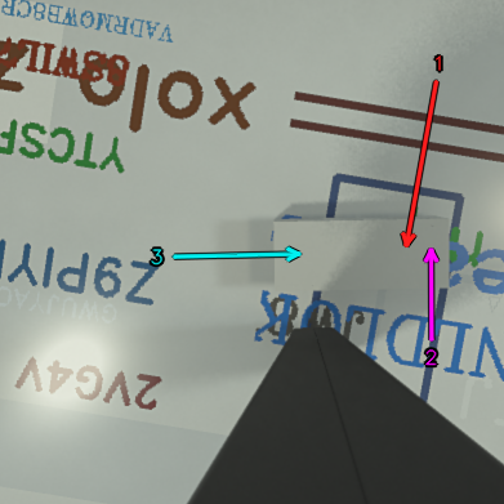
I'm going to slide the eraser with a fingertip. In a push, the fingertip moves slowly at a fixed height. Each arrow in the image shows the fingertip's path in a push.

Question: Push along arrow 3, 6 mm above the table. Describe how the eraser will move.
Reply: It slides along with almost no turn.

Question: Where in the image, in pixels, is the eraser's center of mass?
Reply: (358, 252)

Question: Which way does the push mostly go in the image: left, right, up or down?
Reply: right

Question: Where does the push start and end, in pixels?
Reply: From (174, 256) to (298, 253)
